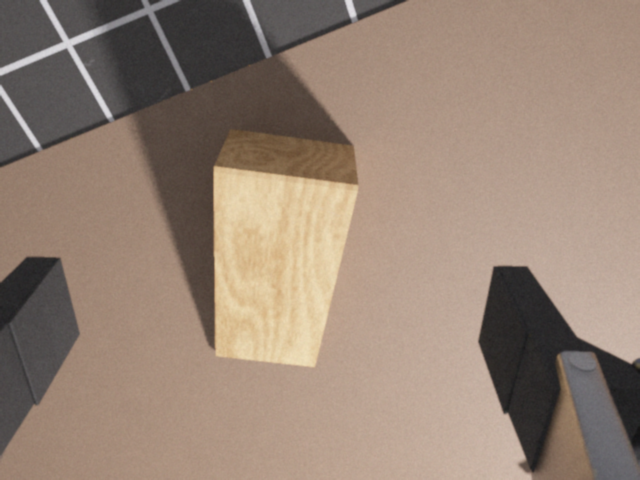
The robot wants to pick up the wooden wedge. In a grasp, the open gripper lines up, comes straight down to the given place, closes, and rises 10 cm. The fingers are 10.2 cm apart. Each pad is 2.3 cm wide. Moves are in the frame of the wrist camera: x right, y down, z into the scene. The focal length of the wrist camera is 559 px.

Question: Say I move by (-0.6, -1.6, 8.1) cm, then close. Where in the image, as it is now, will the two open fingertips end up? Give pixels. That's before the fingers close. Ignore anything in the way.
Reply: (149, 234) and (409, 239)

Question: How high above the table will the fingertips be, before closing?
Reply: 1.1 cm

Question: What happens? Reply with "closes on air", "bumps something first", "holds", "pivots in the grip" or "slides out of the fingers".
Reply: holds

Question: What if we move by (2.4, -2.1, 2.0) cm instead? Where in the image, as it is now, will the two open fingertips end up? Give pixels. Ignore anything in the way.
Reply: (189, 214) and (550, 221)

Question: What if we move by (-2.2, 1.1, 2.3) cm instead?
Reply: (29, 326) and (384, 333)
